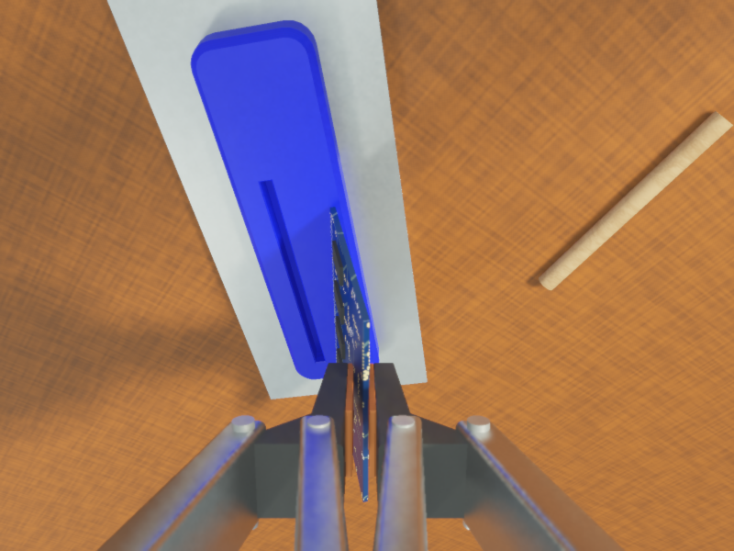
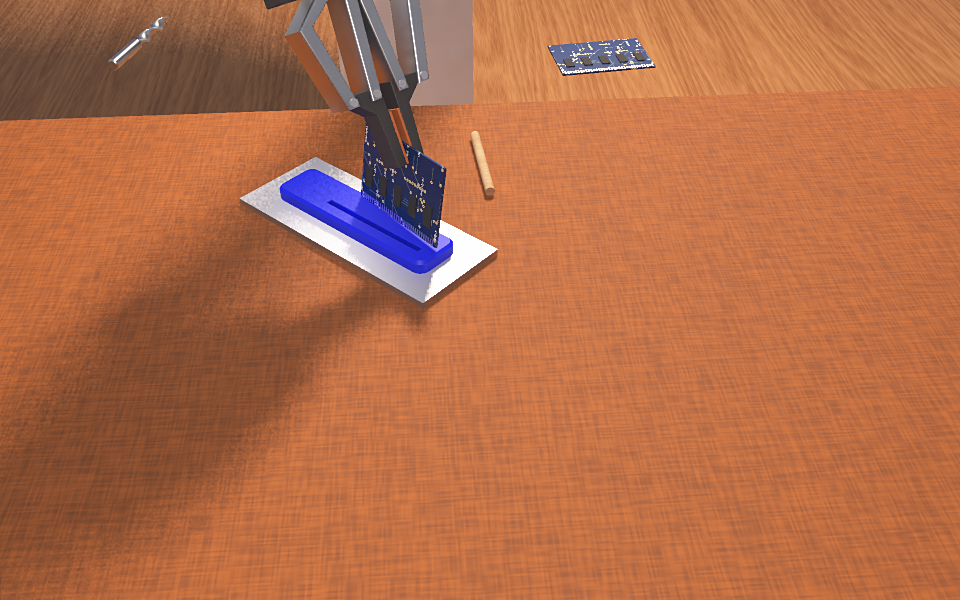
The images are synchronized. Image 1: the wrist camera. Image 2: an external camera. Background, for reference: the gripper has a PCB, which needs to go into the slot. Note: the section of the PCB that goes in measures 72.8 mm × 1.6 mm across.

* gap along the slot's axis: 1.0 mm
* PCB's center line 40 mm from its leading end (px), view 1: [359, 397]
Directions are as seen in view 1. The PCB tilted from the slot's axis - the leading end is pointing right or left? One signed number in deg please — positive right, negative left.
-10
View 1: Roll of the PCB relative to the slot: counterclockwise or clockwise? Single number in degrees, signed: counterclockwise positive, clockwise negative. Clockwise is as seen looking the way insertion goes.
-9
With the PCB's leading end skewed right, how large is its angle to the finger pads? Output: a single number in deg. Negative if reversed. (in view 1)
-11
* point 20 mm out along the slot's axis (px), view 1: [290, 327]
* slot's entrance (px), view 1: [296, 283]
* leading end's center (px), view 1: [336, 303]
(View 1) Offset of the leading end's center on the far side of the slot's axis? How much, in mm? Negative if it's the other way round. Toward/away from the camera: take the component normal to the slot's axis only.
6.1
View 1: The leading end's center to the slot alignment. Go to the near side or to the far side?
near side
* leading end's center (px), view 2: [397, 220]
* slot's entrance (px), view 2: [373, 224]
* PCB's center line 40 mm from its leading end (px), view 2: [403, 158]
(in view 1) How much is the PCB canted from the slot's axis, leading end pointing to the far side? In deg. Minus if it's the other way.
2
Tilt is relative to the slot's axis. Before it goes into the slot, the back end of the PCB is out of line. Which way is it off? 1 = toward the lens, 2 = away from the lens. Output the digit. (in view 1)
1
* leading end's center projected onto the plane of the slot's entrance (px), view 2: [397, 222]
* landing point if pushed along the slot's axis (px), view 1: [336, 301]
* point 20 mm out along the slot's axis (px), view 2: [370, 196]
